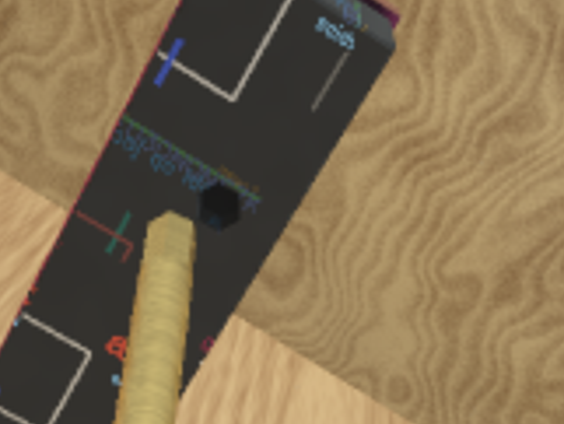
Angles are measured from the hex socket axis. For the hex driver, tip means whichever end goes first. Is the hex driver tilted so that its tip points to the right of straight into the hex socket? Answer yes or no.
no

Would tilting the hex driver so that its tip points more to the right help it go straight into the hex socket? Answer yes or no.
yes

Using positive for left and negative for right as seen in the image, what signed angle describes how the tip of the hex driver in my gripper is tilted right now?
7°

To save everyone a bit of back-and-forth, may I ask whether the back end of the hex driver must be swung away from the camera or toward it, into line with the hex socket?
Toward

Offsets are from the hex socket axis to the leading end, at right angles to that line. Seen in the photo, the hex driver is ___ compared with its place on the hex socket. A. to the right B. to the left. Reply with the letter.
B

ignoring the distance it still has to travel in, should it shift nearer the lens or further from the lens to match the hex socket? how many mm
further from the lens, 2.6 mm

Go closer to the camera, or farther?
Farther.

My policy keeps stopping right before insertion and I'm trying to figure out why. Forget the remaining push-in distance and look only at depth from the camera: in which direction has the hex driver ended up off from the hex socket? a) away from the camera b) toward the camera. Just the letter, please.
b
